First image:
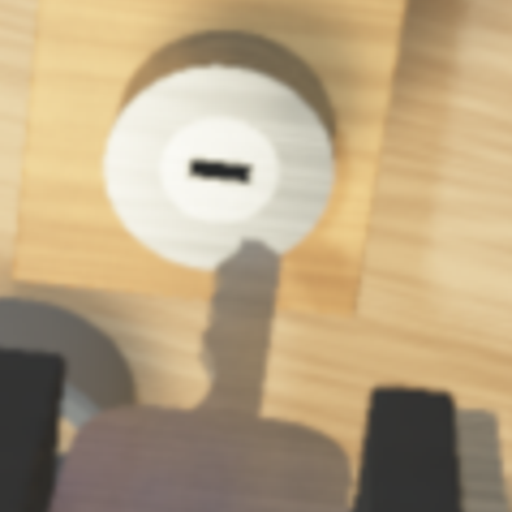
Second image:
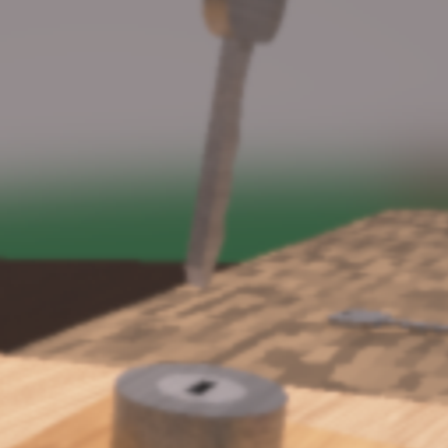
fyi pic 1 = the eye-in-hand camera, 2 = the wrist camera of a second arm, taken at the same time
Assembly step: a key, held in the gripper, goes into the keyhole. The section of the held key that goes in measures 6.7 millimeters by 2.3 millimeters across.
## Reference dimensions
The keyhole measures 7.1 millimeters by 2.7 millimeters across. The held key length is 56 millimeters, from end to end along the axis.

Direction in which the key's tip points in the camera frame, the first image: [-0.02, -0.25, 0.97]
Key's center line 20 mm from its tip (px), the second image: (223, 140)
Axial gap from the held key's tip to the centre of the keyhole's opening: 15.5 mm
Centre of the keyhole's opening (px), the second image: (201, 387)
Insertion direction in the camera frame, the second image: [-0.06, 0.93, 0.37]
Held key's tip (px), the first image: (250, 249)
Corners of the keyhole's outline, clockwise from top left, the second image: (182, 392), (202, 380), (219, 383), (200, 395)
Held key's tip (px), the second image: (199, 286)
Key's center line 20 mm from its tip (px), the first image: (232, 348)
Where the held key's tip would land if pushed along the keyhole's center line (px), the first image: (258, 174)
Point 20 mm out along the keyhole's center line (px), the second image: (213, 249)
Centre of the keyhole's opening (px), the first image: (219, 170)
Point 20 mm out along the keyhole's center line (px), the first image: (205, 268)
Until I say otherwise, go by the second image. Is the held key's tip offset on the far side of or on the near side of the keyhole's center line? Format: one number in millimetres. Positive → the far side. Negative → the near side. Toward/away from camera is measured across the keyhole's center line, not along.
-3.9
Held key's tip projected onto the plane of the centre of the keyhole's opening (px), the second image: (190, 395)
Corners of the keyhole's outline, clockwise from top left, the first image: (188, 155), (253, 163), (250, 185), (186, 177)
